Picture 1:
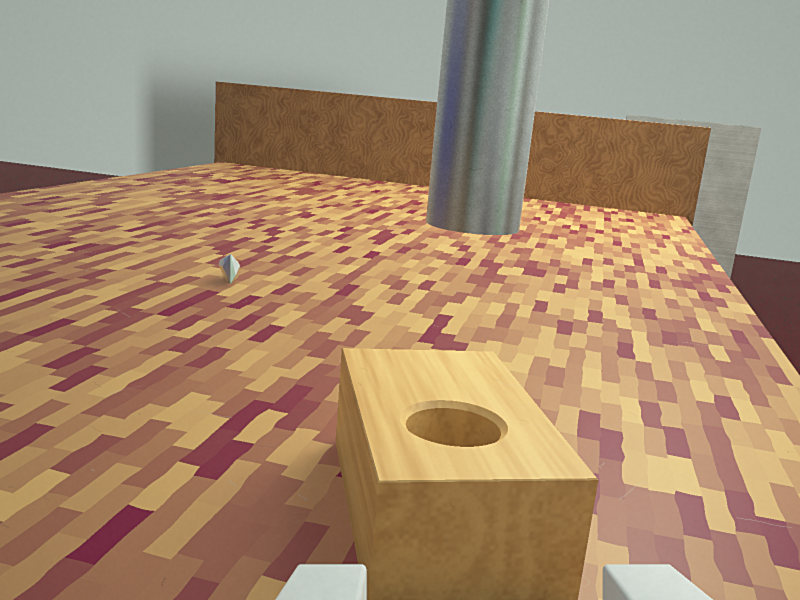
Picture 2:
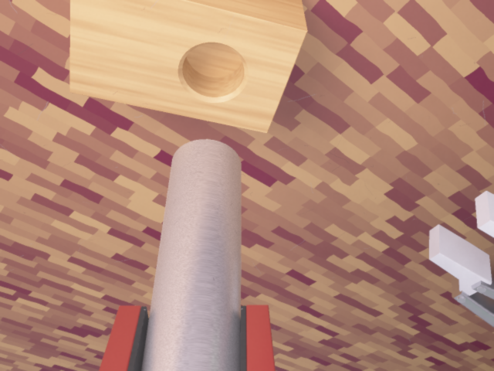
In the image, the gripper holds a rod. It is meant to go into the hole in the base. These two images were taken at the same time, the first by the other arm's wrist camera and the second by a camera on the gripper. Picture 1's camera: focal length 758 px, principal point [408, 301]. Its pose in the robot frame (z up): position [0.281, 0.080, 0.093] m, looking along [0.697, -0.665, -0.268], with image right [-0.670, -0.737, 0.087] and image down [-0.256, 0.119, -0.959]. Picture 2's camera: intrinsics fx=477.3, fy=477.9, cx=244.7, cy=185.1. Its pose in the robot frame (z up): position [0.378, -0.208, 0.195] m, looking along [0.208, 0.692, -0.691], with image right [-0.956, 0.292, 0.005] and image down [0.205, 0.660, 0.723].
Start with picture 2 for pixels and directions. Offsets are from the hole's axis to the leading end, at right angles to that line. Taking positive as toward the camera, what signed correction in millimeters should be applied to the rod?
+1.2 mm

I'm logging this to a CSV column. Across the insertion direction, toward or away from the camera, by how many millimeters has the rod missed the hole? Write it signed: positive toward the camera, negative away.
-1.2

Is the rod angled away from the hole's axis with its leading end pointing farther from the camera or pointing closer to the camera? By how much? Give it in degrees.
0 degrees
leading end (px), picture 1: [472, 225]
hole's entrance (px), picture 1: [453, 421]
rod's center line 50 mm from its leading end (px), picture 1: [492, 48]
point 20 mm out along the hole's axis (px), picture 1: [460, 363]
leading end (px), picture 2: [206, 165]
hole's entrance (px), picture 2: [213, 74]
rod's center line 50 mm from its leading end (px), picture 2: [199, 271]
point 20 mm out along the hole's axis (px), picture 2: [211, 98]
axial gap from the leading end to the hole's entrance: 63.5 mm
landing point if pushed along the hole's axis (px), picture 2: [213, 76]
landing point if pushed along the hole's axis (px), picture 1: [450, 422]

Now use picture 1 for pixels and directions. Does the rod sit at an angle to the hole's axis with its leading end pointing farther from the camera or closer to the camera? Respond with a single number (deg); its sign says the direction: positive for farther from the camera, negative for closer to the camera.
0
